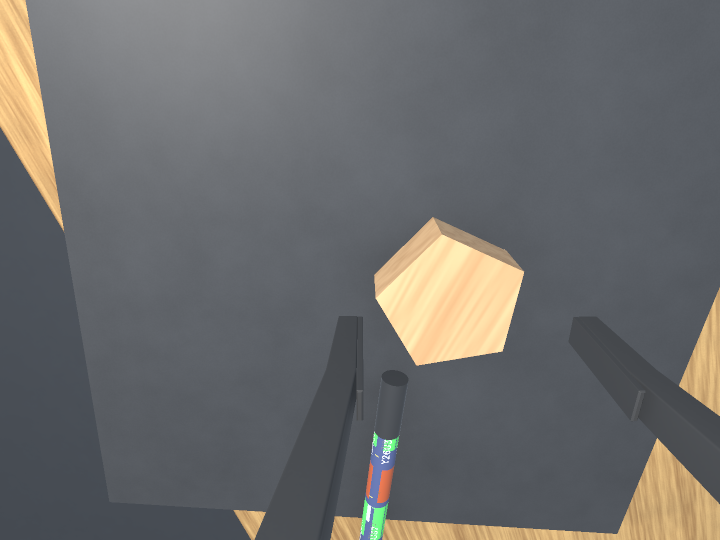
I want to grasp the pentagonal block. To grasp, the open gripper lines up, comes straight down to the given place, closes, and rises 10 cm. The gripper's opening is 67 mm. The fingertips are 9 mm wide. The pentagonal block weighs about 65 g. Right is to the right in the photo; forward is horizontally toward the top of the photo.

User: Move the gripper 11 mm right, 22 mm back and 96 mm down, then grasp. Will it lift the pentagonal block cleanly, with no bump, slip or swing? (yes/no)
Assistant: no

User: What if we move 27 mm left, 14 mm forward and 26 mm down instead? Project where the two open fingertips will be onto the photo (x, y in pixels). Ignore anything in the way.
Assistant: (288, 258) and (472, 259)

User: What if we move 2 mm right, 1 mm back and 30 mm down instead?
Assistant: (367, 293) and (541, 293)

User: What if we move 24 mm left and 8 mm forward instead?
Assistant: (287, 305) and (498, 305)

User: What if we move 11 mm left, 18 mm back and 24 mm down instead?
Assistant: (333, 339) and (506, 339)

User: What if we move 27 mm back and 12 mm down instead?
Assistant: (362, 376) and (544, 376)

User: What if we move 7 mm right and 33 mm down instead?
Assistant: (381, 287) and (553, 287)

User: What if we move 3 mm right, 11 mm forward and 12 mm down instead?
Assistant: (370, 283) and (568, 284)
